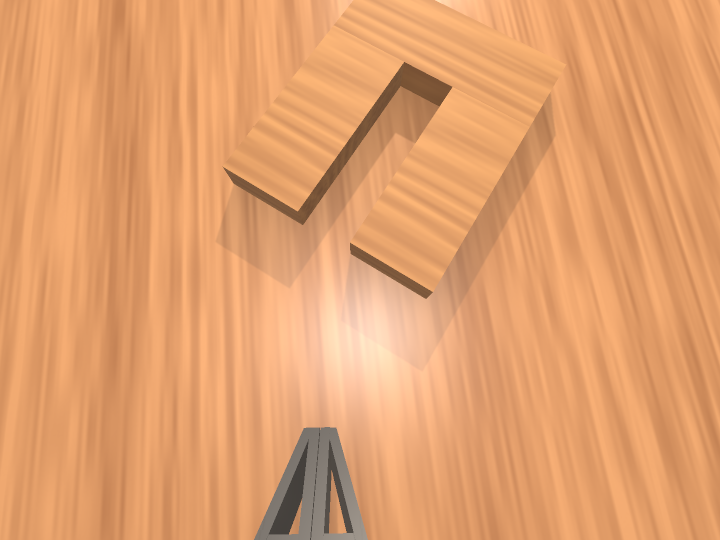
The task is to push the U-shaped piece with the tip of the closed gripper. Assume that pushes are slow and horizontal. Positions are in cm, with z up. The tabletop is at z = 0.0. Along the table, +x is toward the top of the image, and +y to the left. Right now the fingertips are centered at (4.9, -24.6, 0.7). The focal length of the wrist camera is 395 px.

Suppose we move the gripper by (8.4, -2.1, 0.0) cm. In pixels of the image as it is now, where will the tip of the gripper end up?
(390, 169)

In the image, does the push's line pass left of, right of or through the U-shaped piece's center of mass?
Through it

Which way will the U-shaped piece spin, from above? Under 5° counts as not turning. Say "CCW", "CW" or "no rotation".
no rotation
